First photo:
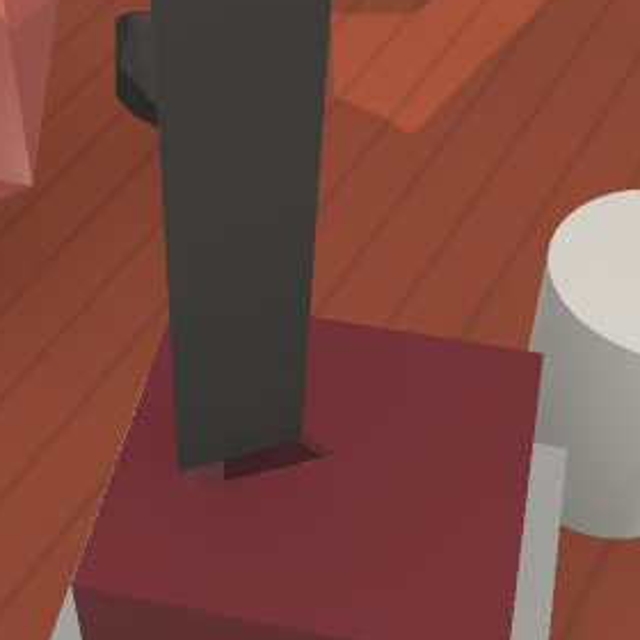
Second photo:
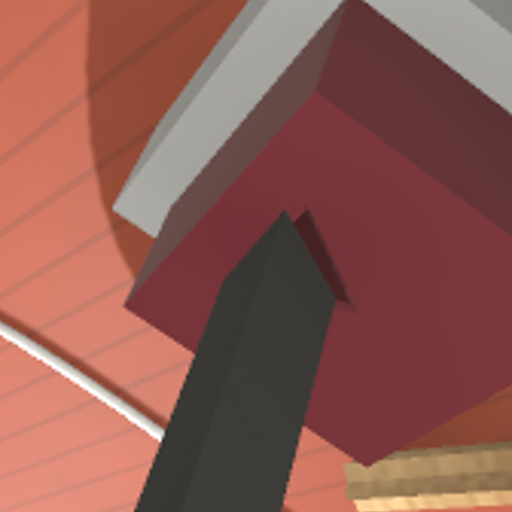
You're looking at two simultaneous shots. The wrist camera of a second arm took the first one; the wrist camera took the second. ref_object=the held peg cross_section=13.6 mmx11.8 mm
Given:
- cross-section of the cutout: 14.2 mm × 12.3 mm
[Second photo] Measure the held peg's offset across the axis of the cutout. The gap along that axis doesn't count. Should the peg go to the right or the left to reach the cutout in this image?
The right

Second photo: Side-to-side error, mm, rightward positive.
-2 mm

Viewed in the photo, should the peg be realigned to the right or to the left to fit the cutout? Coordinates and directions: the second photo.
Right

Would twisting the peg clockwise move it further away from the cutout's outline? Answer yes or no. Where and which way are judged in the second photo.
No

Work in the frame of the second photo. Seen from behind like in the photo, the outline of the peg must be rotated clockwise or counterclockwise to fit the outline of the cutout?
clockwise

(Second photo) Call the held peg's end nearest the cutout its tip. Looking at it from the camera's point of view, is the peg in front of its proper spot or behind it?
front

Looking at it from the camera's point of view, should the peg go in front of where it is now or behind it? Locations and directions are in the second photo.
behind
